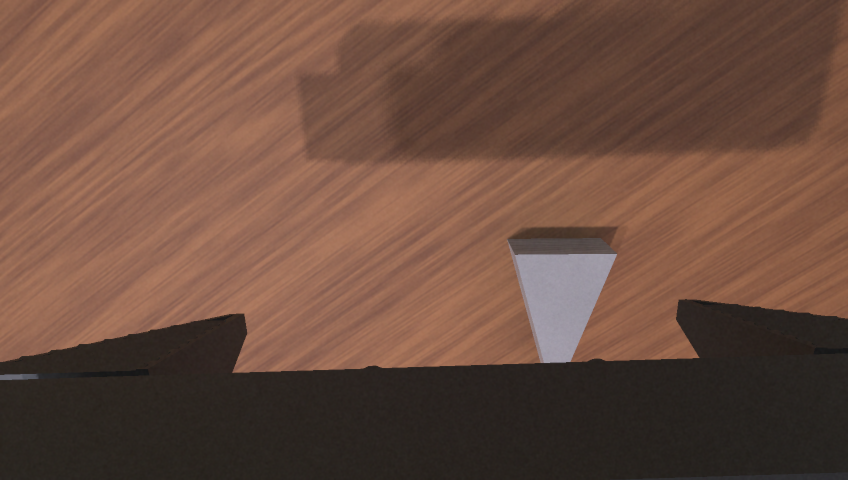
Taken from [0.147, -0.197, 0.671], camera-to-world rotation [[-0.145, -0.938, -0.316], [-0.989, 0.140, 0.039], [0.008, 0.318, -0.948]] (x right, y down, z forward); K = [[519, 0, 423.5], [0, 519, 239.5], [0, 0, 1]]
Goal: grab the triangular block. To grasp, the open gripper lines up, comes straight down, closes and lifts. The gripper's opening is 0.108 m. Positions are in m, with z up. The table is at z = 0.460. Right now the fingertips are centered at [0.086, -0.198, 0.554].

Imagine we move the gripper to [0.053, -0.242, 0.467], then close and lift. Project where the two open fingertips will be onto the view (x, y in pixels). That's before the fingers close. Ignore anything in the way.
[429, 283] and [682, 274]

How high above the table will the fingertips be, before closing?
0.007 m

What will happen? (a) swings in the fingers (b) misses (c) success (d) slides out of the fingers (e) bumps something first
c
